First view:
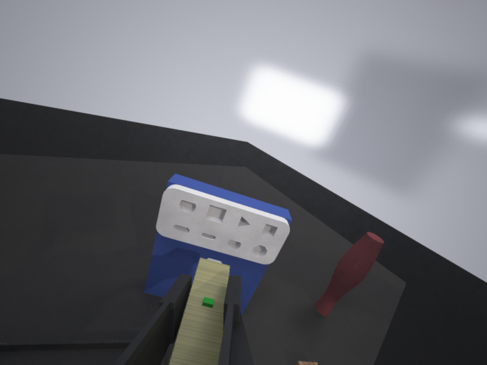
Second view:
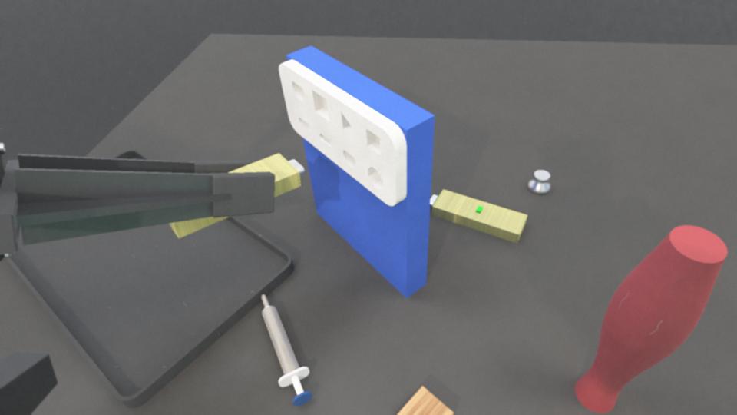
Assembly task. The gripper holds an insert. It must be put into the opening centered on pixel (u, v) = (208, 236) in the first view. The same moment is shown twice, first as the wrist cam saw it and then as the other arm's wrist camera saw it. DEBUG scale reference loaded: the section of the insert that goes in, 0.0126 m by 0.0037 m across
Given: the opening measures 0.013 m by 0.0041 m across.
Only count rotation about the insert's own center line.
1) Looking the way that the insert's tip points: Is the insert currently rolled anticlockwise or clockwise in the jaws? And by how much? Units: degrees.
Clockwise, 18.5 degrees

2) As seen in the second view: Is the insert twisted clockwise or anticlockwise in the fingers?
Clockwise

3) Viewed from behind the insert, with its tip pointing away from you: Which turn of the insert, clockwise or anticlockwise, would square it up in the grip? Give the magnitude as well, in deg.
Anticlockwise, 18.5 degrees

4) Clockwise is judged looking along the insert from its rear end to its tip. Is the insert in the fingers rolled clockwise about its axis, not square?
Yes

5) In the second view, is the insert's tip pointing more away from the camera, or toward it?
Away
